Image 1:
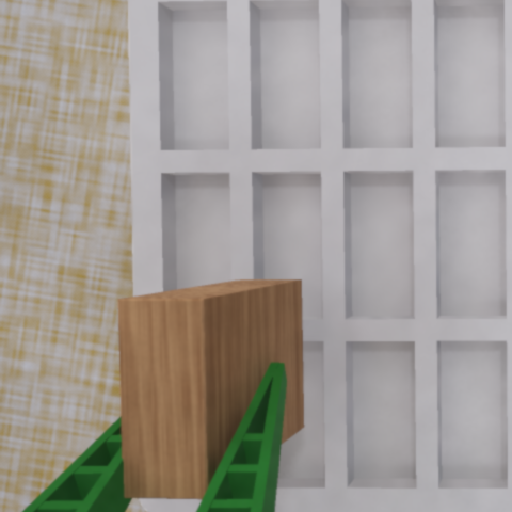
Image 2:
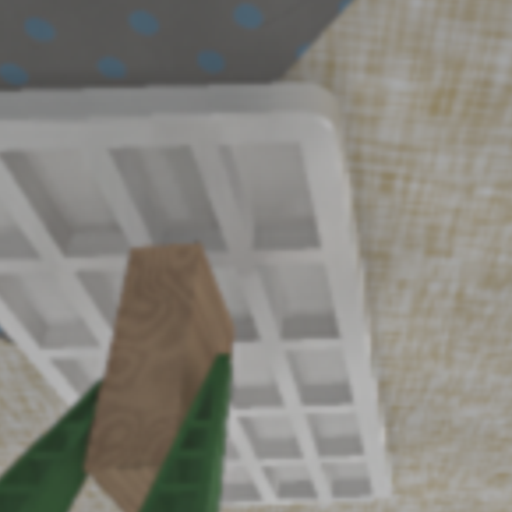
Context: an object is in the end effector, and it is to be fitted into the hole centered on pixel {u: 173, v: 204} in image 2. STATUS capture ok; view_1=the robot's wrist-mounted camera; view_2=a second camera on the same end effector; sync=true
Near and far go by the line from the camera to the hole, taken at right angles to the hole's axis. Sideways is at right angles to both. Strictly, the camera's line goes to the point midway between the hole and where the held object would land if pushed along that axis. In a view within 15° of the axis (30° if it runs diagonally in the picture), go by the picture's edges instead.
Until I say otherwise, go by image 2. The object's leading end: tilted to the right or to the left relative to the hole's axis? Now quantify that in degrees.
Left, 2.2°
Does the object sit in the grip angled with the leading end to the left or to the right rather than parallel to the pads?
Left
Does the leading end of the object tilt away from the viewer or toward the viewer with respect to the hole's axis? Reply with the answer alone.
Away
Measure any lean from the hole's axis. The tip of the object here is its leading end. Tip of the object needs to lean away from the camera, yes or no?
No
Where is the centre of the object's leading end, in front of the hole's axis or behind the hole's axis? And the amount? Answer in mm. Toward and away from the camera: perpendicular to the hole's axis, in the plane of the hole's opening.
Behind, 14.6 mm
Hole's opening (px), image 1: (289, 415)
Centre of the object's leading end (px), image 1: (271, 353)
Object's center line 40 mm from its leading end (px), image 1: (184, 390)
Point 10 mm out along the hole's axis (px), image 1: (276, 425)
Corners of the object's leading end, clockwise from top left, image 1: (238, 279), (302, 279), (304, 426), (241, 426)
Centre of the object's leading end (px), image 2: (187, 289)
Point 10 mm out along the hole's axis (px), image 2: (164, 241)
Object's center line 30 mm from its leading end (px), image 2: (168, 415)
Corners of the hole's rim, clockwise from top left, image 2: (106, 147), (190, 145), (229, 252), (158, 254)
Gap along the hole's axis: 10.9 mm
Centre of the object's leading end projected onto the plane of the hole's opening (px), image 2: (194, 250)
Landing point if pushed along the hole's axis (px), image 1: (286, 346)
